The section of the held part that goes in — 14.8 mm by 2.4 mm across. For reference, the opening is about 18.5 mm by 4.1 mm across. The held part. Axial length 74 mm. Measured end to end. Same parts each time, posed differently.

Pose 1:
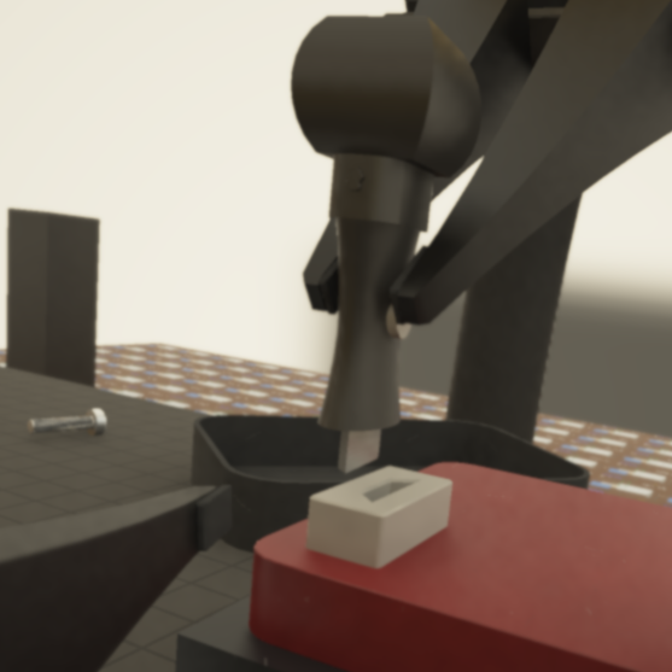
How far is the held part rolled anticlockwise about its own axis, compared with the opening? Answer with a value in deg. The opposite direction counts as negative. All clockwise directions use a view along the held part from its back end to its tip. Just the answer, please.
+5

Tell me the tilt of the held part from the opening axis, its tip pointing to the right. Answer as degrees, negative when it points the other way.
0

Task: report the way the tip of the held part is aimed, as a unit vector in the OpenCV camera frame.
[-0.11, 0.97, 0.19]

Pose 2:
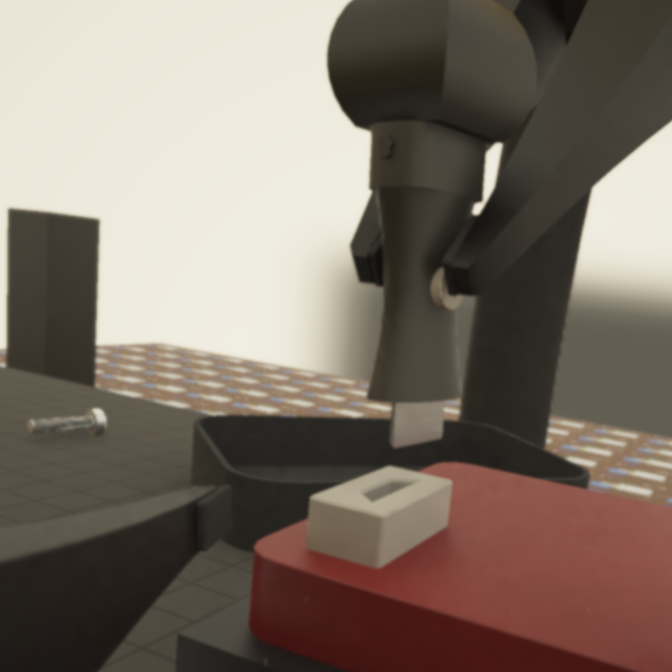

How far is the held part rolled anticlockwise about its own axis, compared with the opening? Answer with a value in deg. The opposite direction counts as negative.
-11

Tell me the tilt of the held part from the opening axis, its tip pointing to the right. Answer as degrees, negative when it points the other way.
+3

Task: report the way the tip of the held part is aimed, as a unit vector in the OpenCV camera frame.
[-0.06, 0.98, 0.17]

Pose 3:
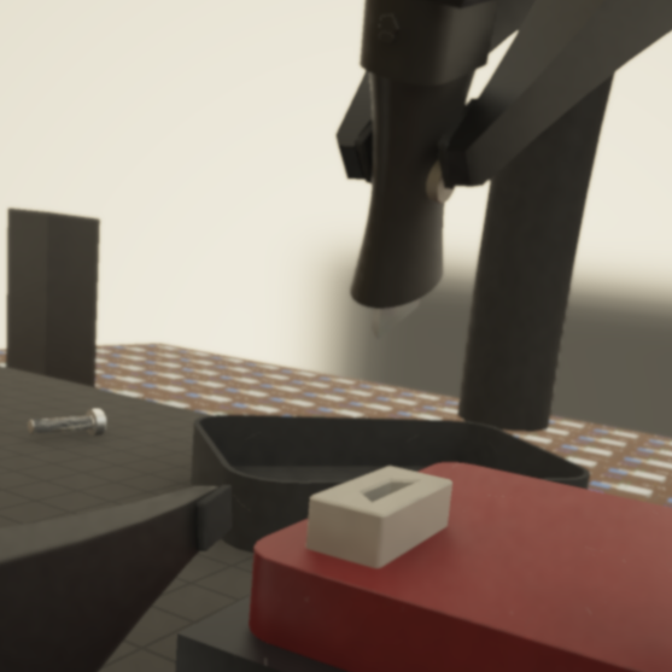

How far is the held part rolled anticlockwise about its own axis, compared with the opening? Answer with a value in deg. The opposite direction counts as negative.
0

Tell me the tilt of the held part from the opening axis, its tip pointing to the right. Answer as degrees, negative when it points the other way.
-1

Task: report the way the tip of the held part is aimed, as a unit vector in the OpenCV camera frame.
[-0.13, 0.77, 0.62]

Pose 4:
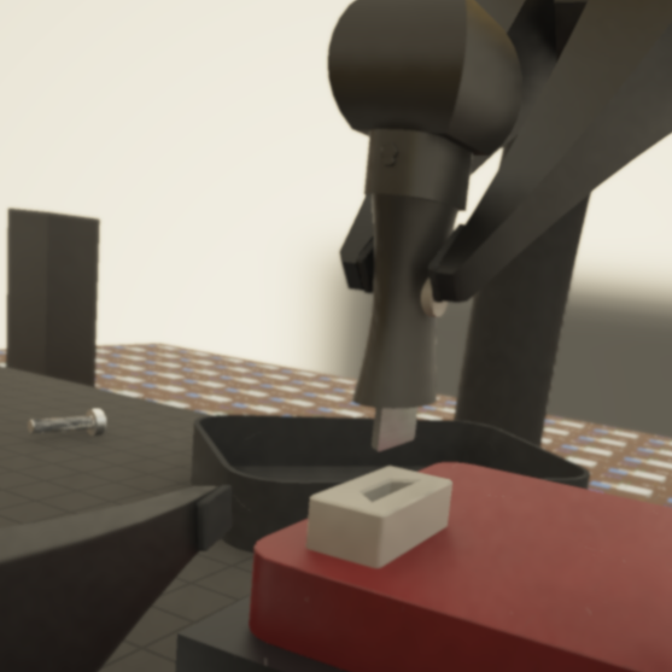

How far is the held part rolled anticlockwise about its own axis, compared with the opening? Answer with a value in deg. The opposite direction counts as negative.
0

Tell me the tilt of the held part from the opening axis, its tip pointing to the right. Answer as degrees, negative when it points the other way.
0

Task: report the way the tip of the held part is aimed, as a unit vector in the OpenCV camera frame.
[-0.11, 0.97, 0.19]

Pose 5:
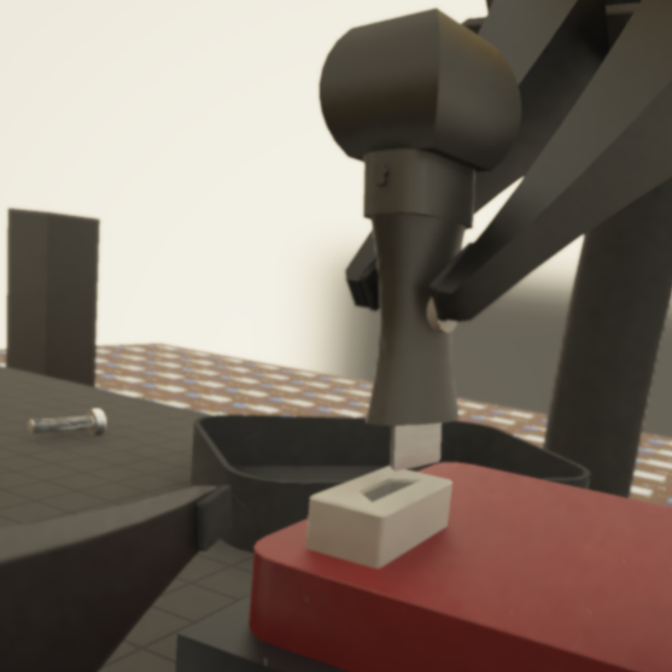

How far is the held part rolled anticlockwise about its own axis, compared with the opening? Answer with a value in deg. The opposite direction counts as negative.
-9

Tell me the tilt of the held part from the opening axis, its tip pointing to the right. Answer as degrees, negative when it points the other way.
+5

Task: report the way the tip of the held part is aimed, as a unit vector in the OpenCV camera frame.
[-0.03, 0.99, 0.12]

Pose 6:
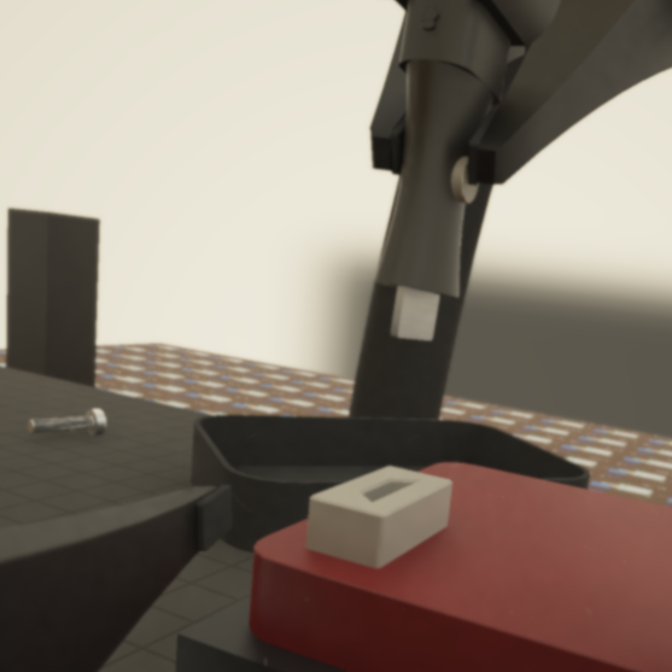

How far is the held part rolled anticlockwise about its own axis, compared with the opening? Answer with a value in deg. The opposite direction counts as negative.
0

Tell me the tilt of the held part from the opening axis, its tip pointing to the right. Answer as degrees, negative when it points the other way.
-3

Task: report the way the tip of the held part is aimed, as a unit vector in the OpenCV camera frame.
[-0.17, 0.98, 0.14]

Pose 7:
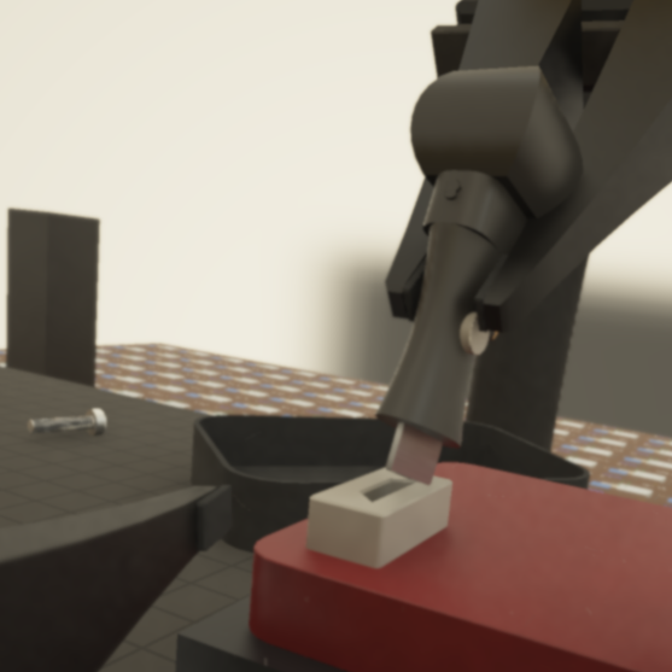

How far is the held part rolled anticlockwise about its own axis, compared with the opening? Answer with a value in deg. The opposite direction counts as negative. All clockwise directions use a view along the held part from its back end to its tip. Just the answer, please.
-7

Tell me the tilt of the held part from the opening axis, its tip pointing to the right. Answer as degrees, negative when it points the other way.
-10

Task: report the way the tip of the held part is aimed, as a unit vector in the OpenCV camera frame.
[-0.28, 0.95, -0.13]

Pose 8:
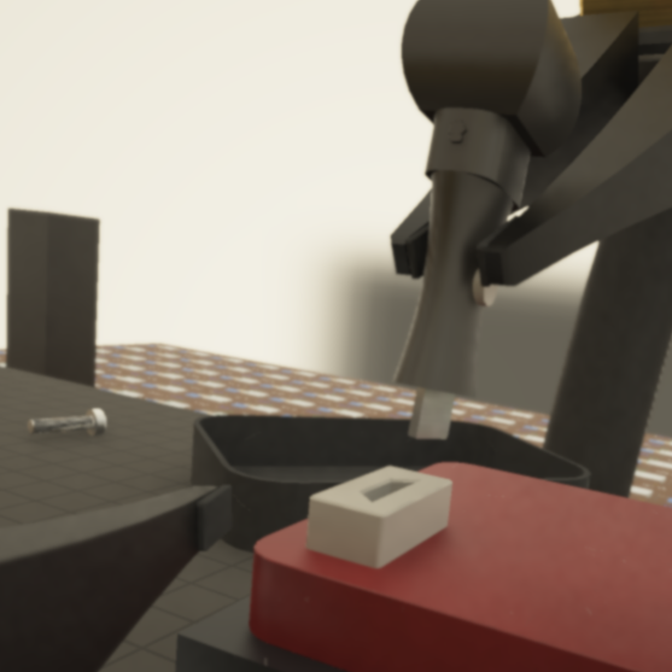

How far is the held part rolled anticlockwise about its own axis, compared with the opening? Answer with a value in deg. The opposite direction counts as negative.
+1

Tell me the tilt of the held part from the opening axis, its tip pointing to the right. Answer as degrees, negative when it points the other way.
-5

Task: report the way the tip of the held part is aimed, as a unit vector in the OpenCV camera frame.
[-0.19, 0.98, 0.05]
